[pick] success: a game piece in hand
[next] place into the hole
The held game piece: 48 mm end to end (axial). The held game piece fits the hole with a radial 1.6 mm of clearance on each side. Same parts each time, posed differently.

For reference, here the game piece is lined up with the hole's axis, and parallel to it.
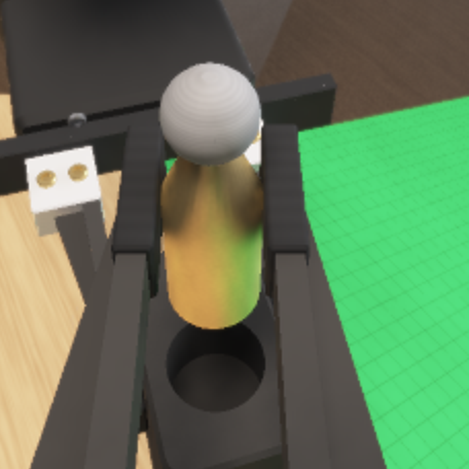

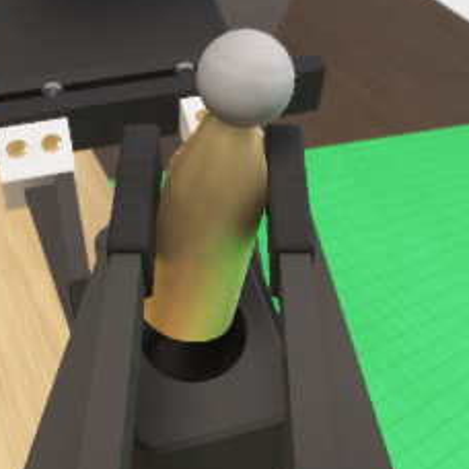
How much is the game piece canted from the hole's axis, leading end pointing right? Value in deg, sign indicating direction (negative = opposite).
-11
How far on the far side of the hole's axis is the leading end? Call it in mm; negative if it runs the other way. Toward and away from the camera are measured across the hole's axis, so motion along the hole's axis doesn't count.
-4
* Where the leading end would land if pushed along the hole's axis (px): [184, 351]

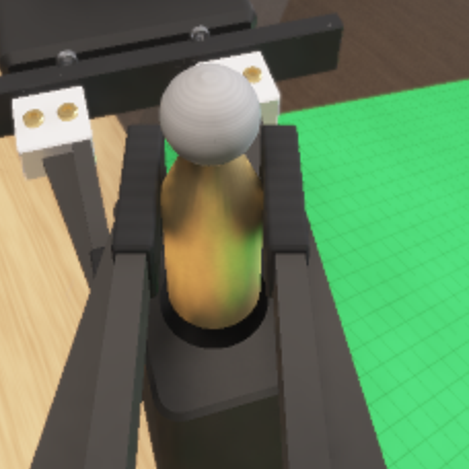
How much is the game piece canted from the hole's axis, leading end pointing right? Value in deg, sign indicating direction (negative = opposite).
0
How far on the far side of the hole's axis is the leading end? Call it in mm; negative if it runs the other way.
0
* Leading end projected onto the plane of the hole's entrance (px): [214, 297]
